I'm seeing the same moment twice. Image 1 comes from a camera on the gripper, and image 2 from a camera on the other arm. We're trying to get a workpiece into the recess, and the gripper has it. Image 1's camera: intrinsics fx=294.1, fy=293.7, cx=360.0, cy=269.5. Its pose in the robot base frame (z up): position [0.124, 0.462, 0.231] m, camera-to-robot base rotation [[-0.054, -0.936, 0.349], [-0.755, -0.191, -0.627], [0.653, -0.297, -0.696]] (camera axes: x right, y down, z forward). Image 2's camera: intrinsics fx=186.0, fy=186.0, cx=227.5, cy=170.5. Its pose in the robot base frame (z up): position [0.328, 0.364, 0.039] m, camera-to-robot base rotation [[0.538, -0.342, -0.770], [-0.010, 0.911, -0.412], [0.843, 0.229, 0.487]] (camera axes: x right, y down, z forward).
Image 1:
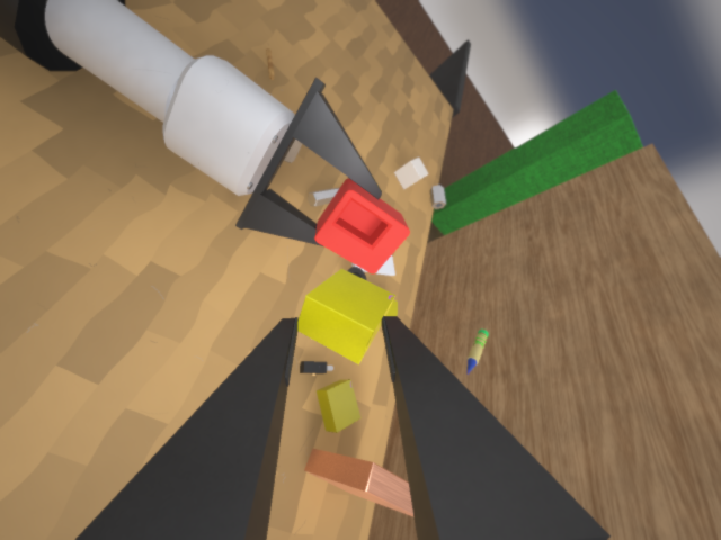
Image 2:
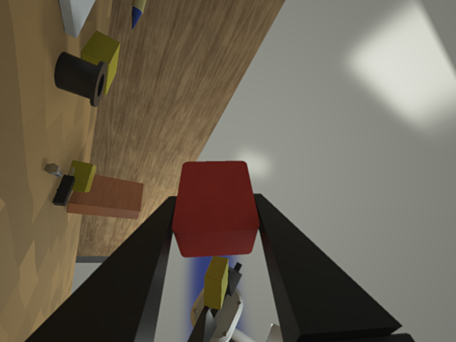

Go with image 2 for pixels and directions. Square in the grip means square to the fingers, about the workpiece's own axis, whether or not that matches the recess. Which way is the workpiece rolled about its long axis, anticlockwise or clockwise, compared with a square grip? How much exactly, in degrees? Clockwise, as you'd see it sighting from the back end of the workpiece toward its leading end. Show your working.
Across its leading end, its midline runs from [208, 265] to [225, 268]
Square in the fingers, that would run from [210, 262] to [224, 270]
So it's rolled about 20° clockwise
Answer: 20° clockwise
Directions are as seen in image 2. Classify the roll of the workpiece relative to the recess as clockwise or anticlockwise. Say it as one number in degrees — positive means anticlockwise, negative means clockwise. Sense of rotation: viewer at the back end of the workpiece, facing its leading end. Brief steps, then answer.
Across its leading end, its midline runs from [208, 265] to [225, 268]
Matched to the recess, that would run from [208, 267] to [225, 266]
So it's rolled about 17° anticlockwise
Answer: 17
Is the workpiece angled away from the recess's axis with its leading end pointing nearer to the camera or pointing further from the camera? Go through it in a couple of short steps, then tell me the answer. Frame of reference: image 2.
Leading end at [217, 266]
30 mm back along its center line: [216, 291]
If it were straight, that would be at [217, 277]
The difference has a component of 15.2 px nearer to the camera
At about 1.13 px/mm, that's 15.2 / 1.13 = 13.5 mm
Its back end leans asin(13.5 / 30) = 27° that way, so its leading end points further from the camera
Answer: Further
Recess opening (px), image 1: [362, 225]
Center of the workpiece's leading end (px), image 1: [362, 295]
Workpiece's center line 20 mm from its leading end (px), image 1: [346, 314]
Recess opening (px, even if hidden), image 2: [225, 223]
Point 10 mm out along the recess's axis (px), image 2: [225, 231]
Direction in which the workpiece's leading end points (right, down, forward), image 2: [0.04, -0.96, -0.29]
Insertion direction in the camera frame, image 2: [0.03, -0.73, -0.69]
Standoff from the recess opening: 71.1 mm
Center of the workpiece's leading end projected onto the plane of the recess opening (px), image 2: [216, 226]
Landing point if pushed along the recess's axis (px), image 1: [354, 231]
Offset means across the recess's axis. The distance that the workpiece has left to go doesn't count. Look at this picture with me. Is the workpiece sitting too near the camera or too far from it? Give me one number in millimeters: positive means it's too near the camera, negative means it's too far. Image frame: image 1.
-3.5 mm
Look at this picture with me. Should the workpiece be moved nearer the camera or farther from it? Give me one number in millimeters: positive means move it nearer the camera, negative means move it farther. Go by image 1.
+3.5 mm
